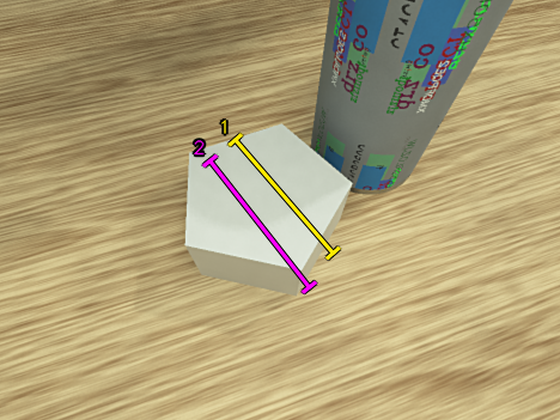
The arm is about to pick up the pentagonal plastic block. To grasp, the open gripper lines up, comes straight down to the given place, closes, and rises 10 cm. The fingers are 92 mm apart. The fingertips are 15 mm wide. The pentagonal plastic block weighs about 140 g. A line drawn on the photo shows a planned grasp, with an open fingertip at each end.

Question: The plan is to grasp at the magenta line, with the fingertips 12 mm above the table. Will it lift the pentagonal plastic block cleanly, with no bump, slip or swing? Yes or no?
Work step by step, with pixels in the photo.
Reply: Open fingertips: [210, 160] and [309, 287]
Way in: clear.
The fingers overlap it by 25 mm from their tips.
Width at the pads: 78 mm
Once gripped, the pads press on it about 5° from head-on.
Weight: about 140 g
Center of mass: [263, 209], 6 mm horizontally from the middle of where it's gripped
The pads can hold that.
Answer: Yes
